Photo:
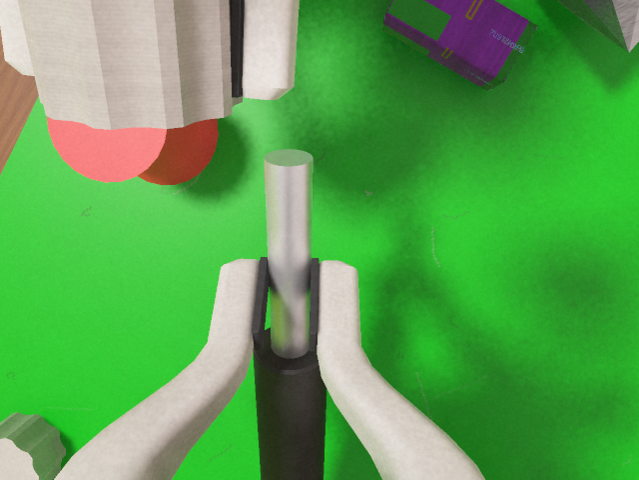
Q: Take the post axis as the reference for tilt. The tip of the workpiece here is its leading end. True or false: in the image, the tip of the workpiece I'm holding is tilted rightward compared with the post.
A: False
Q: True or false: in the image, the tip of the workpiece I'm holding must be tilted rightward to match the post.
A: True
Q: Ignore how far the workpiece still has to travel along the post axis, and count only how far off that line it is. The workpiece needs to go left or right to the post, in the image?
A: Right
